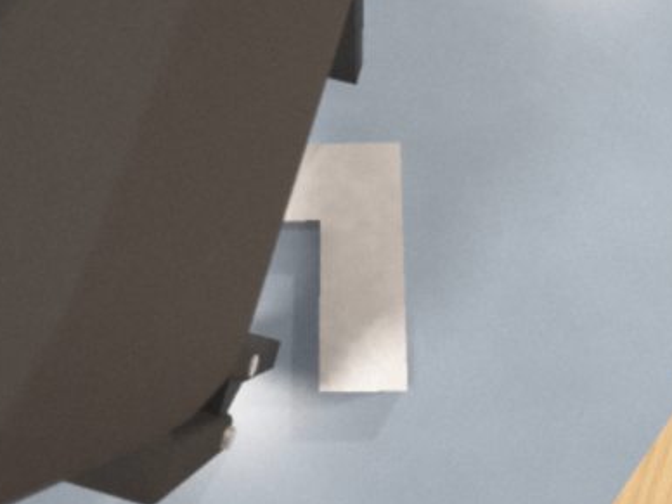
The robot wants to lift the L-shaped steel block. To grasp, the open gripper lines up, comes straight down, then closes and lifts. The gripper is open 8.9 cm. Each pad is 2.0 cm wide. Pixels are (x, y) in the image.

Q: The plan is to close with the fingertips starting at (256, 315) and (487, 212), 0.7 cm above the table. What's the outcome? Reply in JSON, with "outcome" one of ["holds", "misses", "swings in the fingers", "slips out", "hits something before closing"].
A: {"outcome": "holds"}
